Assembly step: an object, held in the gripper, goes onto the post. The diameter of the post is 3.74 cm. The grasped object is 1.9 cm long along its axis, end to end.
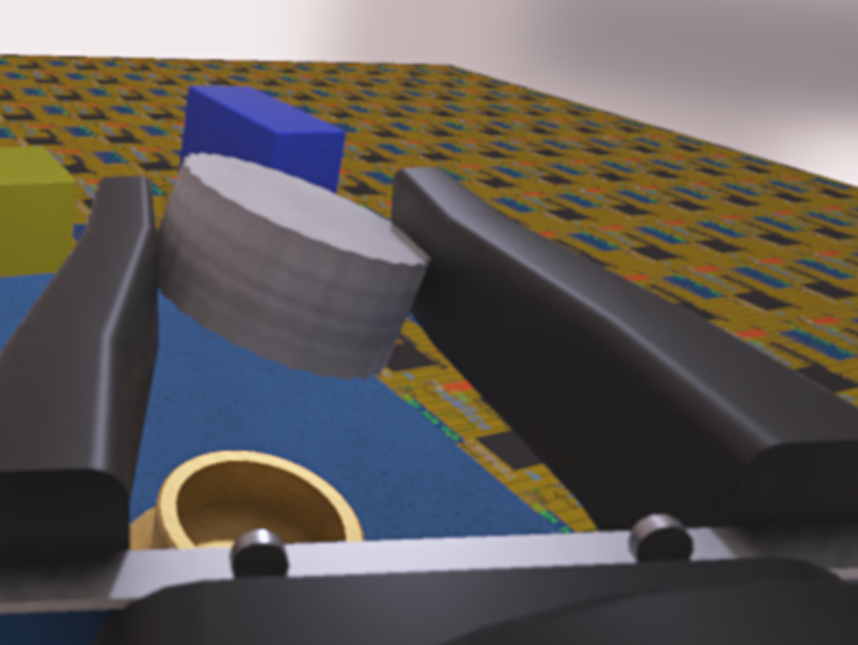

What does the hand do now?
Tilt the object's top 12° left and 7° to the near side, pivoting on its leading end. Shift the object 4.6 mm right. Then slide it straight on.
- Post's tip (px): (259, 515)
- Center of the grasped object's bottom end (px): (263, 307)
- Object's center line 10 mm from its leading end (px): (284, 254)
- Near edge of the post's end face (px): (250, 590)
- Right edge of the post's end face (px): (361, 540)
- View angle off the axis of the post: 53°
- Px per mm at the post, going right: 5.7
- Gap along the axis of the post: 39.4 mm
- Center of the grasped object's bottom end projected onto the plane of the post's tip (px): (234, 507)
